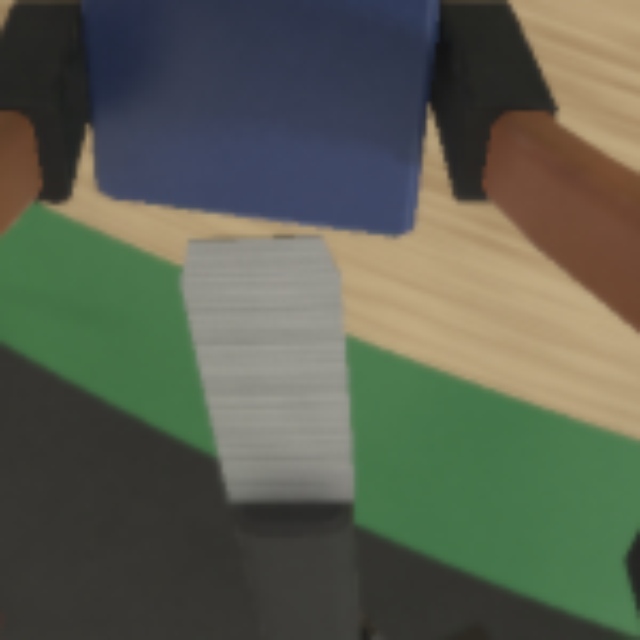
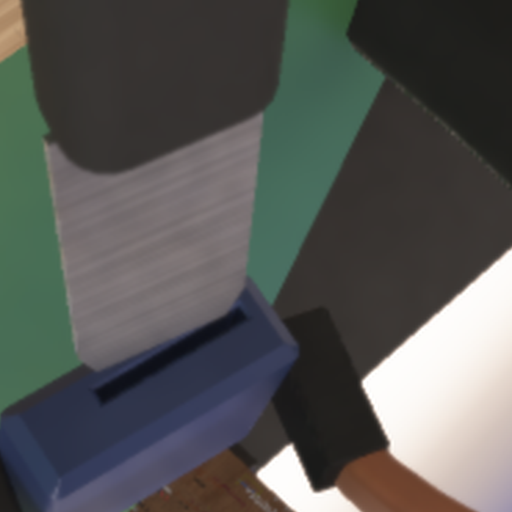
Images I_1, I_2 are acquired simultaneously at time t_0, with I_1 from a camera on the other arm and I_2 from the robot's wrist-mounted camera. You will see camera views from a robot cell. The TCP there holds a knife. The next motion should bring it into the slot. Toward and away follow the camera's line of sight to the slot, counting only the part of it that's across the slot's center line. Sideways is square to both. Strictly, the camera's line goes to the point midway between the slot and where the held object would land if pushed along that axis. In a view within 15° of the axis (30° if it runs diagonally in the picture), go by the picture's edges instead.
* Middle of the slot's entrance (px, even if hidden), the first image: (232, 184)
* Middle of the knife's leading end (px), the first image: (254, 237)
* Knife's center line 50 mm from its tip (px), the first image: (284, 446)
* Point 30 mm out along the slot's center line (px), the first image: (232, 343)
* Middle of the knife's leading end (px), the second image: (160, 341)
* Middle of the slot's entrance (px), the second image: (172, 352)
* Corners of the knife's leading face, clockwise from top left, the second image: (96, 367), (222, 311), (224, 315), (98, 371)
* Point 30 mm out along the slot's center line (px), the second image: (205, 272)
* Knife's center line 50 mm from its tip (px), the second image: (158, 173)
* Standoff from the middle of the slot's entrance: 8.8 mm
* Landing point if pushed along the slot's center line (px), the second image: (152, 362)
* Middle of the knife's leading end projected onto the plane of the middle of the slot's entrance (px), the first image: (255, 186)
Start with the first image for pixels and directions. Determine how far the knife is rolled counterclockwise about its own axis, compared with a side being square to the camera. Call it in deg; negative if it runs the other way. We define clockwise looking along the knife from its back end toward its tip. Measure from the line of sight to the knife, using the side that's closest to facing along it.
9
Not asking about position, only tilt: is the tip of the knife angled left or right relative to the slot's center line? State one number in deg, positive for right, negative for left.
-7
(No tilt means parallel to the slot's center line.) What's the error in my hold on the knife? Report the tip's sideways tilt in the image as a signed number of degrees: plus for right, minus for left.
-7°
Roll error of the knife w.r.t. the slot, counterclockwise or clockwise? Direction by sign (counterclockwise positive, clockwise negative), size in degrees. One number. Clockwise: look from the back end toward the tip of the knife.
-8
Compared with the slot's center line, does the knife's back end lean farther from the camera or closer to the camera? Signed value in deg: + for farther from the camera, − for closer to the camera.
4
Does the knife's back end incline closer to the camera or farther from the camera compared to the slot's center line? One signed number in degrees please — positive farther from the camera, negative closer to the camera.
4
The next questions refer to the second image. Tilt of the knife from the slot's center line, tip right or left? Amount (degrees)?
Right, 8°
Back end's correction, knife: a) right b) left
a
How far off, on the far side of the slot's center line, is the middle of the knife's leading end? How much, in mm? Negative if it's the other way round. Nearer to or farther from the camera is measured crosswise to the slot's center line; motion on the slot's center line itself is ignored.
-2.4
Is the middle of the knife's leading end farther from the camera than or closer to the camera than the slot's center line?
Closer
